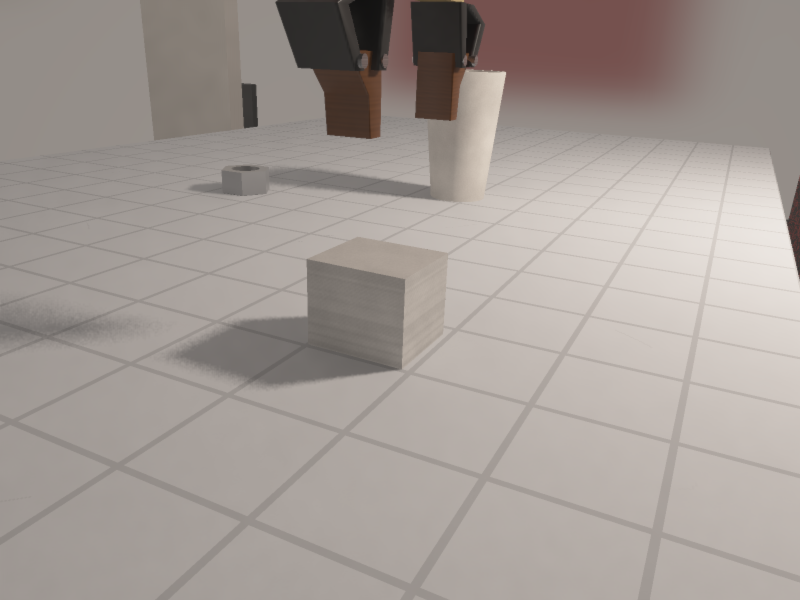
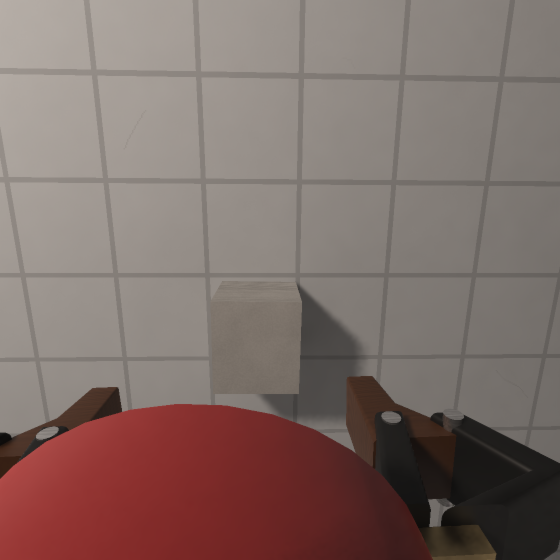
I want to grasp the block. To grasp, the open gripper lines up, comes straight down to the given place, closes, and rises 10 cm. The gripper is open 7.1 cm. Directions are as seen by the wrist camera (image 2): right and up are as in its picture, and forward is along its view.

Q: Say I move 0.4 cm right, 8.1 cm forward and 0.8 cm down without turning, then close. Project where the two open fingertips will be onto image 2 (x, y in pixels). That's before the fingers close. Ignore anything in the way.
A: [197, 370] and [325, 364]

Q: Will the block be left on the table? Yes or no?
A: No
